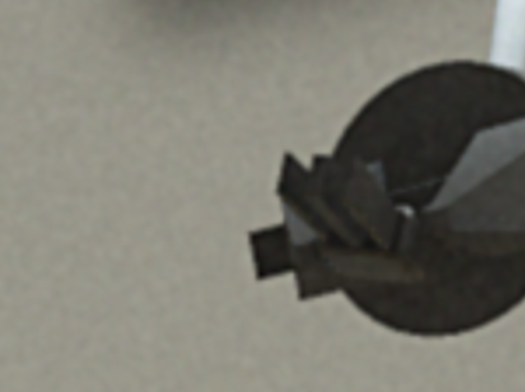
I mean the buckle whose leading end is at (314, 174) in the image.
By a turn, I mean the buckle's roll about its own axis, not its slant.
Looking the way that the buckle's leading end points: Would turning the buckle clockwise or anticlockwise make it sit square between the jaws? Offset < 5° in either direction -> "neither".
clockwise

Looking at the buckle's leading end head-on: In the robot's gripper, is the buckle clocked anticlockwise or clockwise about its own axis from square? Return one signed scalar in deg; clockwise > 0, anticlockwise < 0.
18

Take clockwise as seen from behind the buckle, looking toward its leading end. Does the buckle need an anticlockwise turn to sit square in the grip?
no

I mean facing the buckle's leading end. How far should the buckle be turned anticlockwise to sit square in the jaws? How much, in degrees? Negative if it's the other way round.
18
